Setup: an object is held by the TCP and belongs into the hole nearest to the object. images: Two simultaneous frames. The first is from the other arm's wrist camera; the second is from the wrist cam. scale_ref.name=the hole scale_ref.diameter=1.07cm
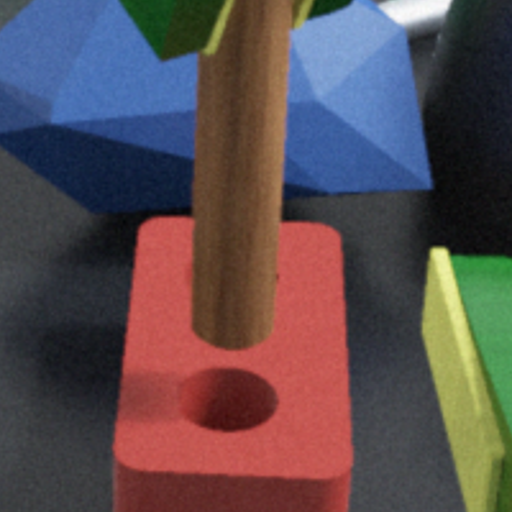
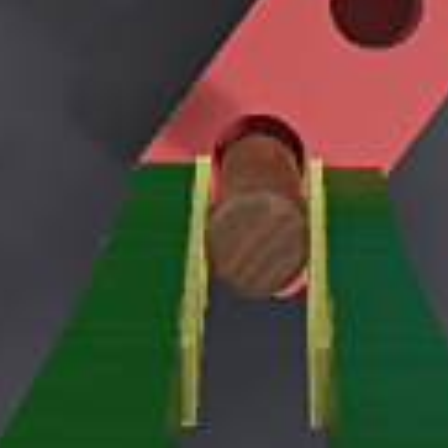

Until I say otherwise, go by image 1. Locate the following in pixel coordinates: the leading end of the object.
(231, 329)
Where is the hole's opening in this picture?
(226, 398)
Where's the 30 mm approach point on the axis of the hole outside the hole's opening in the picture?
(237, 146)
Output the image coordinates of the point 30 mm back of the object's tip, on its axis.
(242, 62)
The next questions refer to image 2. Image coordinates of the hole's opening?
(259, 160)
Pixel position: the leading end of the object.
(259, 173)
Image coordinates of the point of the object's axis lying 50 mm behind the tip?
(257, 245)
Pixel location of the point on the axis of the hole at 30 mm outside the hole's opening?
(258, 194)
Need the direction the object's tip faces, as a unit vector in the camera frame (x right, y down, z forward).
[-0.01, -0.08, 1.00]
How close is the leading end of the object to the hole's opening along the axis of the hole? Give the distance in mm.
9.0 mm
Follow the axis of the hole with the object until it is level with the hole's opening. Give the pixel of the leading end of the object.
(259, 163)
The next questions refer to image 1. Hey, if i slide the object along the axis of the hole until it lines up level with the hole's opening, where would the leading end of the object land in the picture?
(228, 400)
